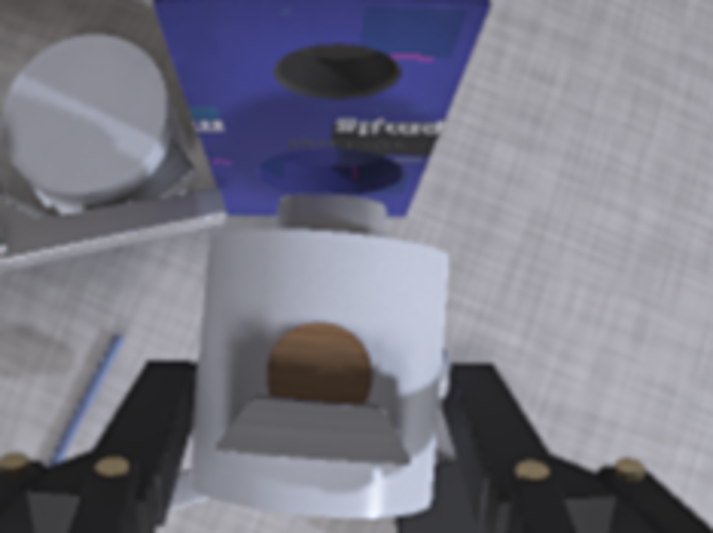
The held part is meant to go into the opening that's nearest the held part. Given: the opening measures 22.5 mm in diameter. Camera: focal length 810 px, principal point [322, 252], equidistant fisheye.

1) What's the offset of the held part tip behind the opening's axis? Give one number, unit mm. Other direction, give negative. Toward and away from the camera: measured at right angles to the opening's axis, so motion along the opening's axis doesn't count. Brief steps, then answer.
Tip at [332, 204], opening at [337, 73]
Gap along the axis ≈ 22.6 mm
Pushed straight in, it lands at [332, 97]
Its miss has a component of 23.9 px away from the viewer
Scale that way ≈ 2.17 px/mm
Offset = 23.9 / 2.17 = 11.0 mm
=> 11.0

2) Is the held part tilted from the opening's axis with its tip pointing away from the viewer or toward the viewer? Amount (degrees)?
toward, 6 degrees

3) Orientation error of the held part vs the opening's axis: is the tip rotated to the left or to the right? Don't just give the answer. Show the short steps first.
Tip at [332, 204]
50 mm back along its center line: [311, 463]
If it were straight, that would be at [330, 467]
The difference has a component of 19.0 px to the left
At about 5.36 px/mm, that's 19.0 / 5.36 = 3.5 mm
Its tail end leans asin(3.5 / 50) = 4° that way, so its tip points to the right
=> right
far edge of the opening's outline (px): [337, 97]
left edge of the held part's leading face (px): [280, 200]
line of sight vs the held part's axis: 79 degrees
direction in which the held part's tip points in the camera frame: [0.08, -0.99, 0.12]
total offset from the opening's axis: 11.1 mm
